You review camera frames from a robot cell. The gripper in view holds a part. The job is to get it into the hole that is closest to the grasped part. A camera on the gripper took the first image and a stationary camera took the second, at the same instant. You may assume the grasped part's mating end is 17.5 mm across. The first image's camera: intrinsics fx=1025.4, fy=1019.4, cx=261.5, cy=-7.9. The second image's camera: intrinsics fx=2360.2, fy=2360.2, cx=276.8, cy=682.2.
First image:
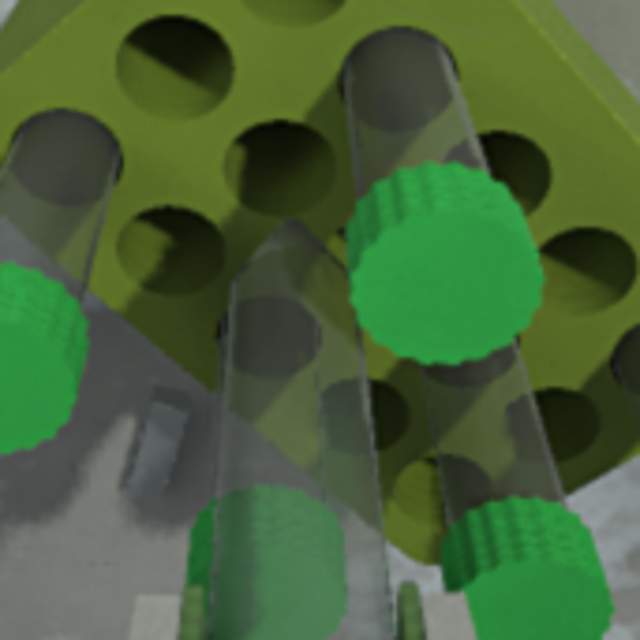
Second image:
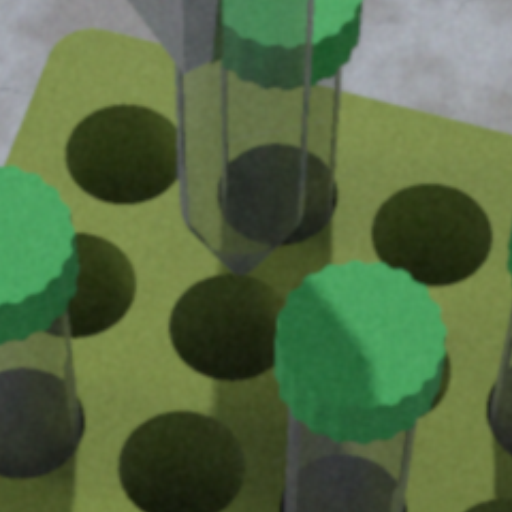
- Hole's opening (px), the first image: (280, 169)
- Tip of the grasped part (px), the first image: (292, 230)
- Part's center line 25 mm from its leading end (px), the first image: (295, 347)
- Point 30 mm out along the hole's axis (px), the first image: (280, 287)
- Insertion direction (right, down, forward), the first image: [0.01, -0.39, 0.92]
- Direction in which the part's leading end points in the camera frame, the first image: [0.01, -0.39, 0.92]
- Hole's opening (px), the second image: (230, 326)
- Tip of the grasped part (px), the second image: (241, 262)
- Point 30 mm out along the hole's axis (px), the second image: (231, 216)
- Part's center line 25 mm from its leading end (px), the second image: (242, 162)
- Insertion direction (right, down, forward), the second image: [-0.02, 0.38, 0.93]
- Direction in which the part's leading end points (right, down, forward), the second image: [-0.02, 0.38, 0.93]
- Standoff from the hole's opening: 16.8 mm
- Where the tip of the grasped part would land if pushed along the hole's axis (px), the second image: (240, 321)
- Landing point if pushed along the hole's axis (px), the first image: (291, 169)

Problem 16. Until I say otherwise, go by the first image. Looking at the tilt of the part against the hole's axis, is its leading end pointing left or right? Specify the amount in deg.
0.0°

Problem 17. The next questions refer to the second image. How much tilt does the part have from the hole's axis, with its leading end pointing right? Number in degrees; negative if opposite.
0.0
